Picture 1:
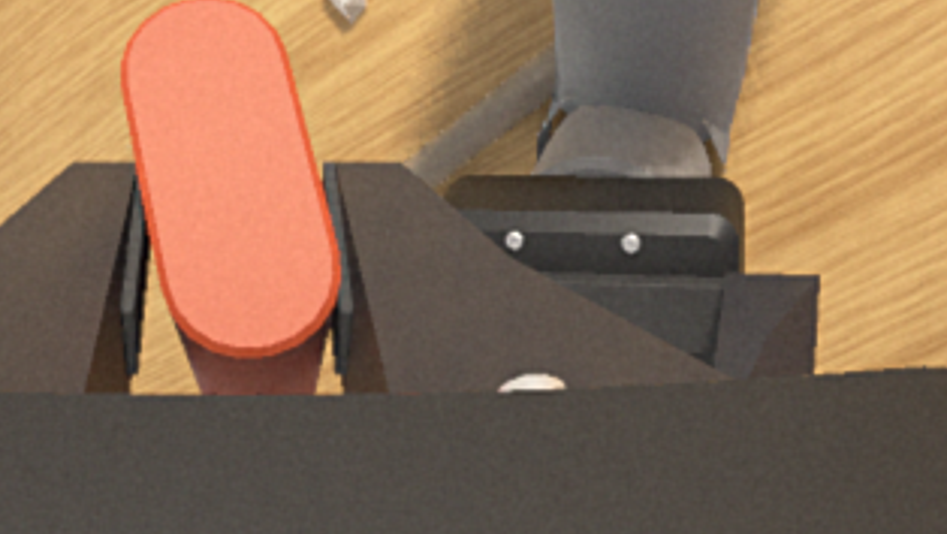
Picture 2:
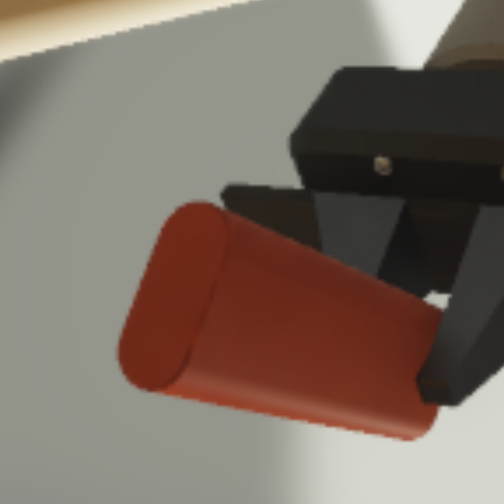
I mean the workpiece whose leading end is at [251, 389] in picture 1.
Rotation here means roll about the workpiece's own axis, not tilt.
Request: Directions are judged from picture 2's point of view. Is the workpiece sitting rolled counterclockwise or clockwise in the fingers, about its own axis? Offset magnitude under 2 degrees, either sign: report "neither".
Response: Clockwise
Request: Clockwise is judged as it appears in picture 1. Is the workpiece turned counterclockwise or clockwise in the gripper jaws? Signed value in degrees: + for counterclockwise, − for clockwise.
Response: +12
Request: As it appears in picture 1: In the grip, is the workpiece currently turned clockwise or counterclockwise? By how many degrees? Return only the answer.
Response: 12 degrees counterclockwise
